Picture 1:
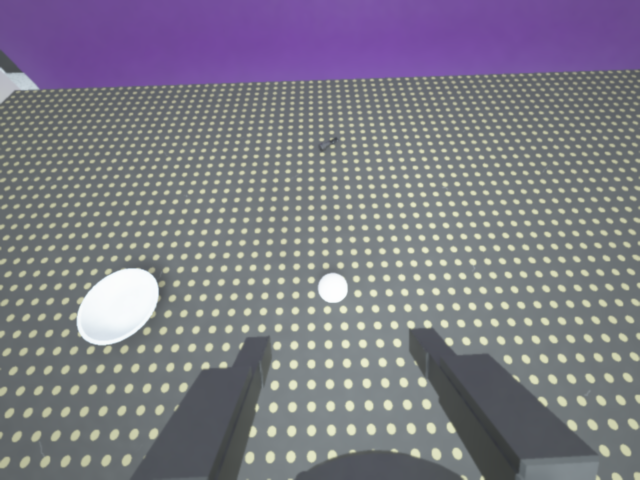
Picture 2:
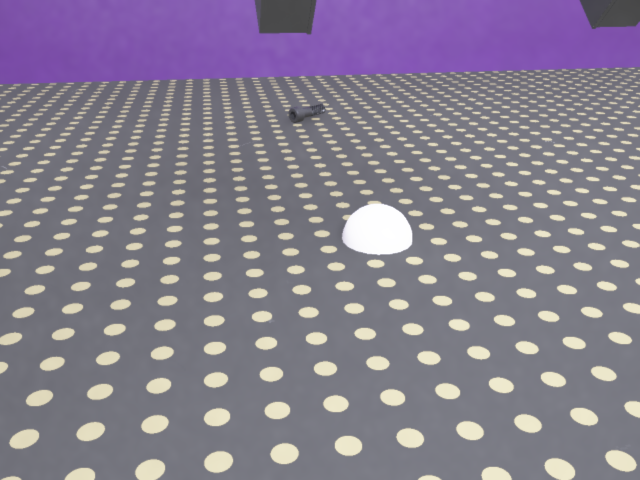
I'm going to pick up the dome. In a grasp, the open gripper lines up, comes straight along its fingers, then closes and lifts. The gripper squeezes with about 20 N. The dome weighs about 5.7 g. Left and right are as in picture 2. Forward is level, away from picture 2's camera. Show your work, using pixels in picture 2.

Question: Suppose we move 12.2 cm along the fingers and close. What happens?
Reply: Open fingertips: (277, 214) and (454, 201)
Their height above the table: 1.4 cm
Way in: clear.
The fingers overlap it by 0.8 cm from their tips.
They meet a corner or a slope.
That's too steep for friction to hold.
Answer: It slips out of the fingers as they lift.
